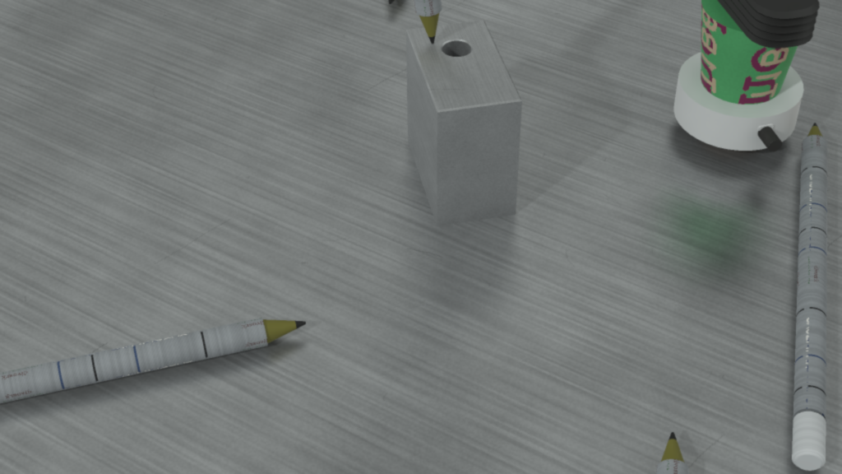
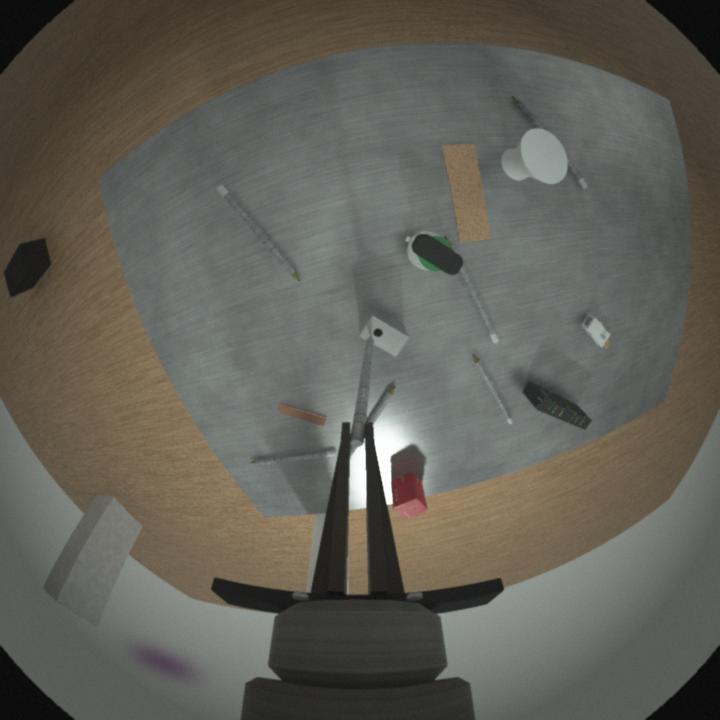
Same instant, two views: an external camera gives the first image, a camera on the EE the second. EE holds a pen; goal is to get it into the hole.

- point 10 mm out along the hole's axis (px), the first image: (457, 20)
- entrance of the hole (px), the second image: (377, 332)
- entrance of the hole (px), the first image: (456, 47)
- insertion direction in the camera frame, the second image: [-0.01, -0.44, 0.90]
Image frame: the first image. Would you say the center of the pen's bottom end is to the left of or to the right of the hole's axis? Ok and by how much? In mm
7.5 mm left
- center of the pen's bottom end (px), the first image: (432, 43)
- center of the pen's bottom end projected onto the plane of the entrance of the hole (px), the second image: (371, 336)
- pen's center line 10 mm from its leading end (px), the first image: (429, 15)
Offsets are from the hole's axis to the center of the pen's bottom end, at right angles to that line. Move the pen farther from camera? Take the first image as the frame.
No
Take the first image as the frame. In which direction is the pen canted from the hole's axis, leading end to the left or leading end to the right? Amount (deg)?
5.9° right
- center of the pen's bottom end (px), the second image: (371, 336)
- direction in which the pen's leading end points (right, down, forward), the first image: [0.11, 0.76, 0.64]
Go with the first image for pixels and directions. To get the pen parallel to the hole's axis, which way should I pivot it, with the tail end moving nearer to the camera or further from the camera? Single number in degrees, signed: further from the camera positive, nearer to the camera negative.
-1.8
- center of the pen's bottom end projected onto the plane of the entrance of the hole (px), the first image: (432, 43)
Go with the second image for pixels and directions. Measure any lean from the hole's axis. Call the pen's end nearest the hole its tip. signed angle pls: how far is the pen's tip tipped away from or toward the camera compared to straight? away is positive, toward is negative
-2.1°
